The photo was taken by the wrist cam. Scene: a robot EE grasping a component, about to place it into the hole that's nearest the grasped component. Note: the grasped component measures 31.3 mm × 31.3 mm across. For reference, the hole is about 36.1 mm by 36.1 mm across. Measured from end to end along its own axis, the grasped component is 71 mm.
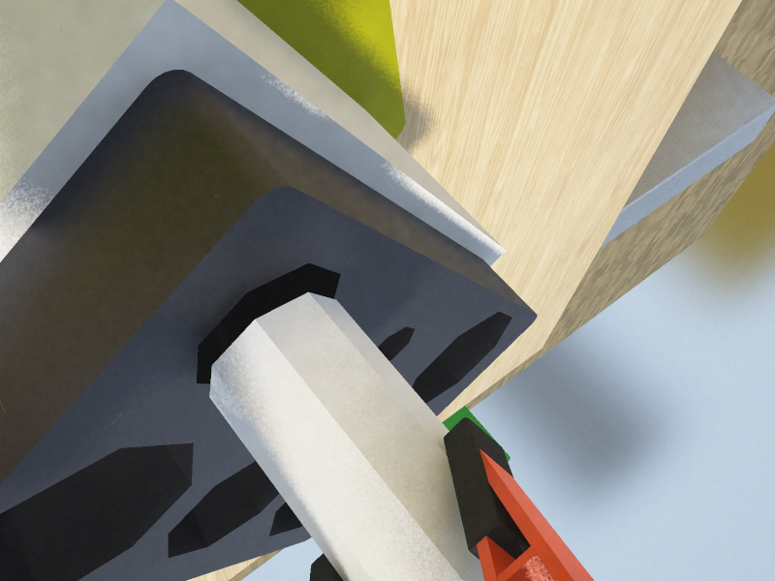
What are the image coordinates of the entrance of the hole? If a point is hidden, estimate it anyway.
(270, 327)

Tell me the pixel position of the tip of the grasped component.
(274, 347)

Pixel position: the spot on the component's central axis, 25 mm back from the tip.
(344, 436)

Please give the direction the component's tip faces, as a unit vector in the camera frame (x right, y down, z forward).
[-0.62, -0.70, 0.36]

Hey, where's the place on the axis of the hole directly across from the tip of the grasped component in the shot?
(282, 342)

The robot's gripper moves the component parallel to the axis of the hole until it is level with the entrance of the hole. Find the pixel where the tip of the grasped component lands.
(262, 332)

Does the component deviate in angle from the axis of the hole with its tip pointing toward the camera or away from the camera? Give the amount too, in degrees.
0°

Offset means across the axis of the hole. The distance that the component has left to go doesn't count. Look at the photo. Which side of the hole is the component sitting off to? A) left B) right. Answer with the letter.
A

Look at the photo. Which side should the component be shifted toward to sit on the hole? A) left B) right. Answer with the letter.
B

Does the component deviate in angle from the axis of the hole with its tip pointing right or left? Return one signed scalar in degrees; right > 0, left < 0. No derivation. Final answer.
0
